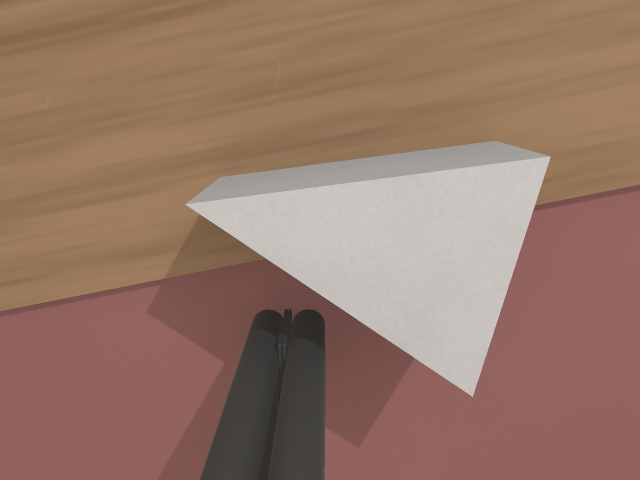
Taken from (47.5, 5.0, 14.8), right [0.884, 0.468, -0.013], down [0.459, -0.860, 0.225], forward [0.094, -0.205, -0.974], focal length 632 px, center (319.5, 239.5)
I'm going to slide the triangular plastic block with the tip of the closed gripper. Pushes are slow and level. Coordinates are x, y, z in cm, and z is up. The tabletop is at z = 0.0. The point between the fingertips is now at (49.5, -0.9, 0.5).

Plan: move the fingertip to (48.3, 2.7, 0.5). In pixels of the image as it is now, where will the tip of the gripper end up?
(310, 202)

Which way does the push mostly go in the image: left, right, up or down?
up

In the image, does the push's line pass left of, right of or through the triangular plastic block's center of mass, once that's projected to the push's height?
Left of it

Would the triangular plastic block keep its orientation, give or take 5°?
No
